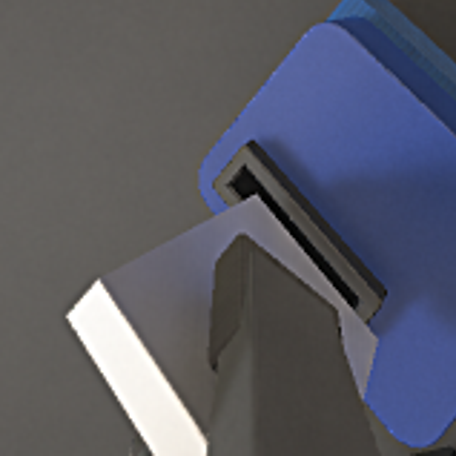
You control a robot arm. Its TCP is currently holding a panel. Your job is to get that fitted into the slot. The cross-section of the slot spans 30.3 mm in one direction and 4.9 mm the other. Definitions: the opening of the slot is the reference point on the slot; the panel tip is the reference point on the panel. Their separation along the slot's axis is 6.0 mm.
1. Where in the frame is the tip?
(305, 273)
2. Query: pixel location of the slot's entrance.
(291, 241)
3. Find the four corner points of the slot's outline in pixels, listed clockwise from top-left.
(244, 167), (360, 302), (343, 323), (229, 185)
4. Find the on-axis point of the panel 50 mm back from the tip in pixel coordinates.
(233, 368)
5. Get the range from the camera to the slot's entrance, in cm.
16.2 cm
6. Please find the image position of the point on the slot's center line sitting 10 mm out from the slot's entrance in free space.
(276, 260)
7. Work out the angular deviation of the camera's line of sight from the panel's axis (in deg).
15°
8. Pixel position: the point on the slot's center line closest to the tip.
(282, 252)
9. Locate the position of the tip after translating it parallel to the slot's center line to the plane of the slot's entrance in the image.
(314, 260)
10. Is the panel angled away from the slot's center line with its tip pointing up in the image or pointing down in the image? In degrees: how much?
down, 8°
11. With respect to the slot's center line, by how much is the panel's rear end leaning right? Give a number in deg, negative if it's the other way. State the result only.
5
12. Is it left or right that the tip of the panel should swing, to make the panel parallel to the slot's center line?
right
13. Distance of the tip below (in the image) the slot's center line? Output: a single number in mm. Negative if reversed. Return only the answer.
3
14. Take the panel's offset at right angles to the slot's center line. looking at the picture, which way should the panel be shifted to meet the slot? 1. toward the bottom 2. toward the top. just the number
2
